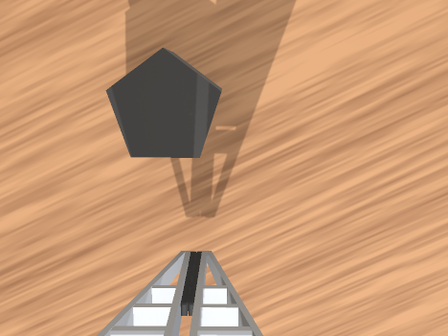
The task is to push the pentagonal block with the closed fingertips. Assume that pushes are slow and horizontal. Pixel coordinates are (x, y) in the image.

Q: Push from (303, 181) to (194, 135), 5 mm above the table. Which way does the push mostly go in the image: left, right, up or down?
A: left

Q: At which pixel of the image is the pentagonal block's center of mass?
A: (169, 106)

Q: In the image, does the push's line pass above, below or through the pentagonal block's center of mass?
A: Below it

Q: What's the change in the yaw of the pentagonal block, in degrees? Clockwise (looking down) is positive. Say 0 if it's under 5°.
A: 26
